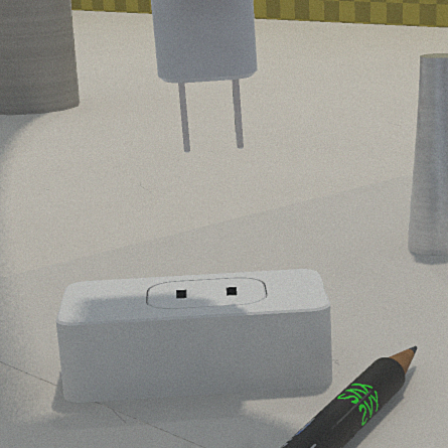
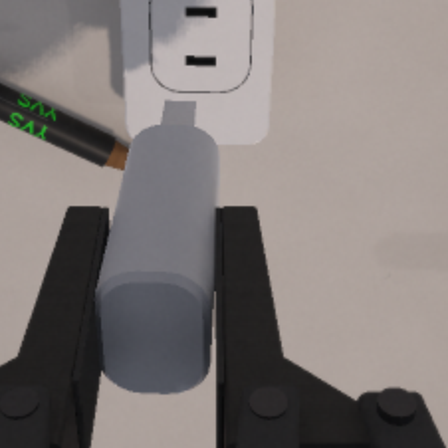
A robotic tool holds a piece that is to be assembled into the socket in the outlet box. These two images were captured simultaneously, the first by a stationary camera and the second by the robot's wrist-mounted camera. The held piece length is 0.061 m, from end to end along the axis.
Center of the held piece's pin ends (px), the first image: (213, 148)
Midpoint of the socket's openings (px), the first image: (206, 292)
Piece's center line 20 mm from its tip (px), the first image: (207, 64)
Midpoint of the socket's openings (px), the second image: (200, 36)
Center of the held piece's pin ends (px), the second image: (181, 130)
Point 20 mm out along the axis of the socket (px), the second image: (200, 75)
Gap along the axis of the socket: 37 mm
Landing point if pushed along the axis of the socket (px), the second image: (185, 51)
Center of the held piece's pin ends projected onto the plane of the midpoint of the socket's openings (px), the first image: (222, 295)

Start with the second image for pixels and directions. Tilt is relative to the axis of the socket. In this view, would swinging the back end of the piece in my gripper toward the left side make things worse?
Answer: Yes

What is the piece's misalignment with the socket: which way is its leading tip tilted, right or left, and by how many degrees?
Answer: Right, 2.4 degrees

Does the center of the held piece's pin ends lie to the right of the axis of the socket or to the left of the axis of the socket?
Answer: Left

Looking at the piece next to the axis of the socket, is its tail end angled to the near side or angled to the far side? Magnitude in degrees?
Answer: 1.0° to the near side

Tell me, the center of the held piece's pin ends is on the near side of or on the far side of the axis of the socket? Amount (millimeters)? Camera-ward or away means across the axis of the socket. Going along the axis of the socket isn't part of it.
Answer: 4 mm to the far side

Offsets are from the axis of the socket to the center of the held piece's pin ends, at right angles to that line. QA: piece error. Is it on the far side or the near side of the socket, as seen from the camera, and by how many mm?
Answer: Far side, 4 mm
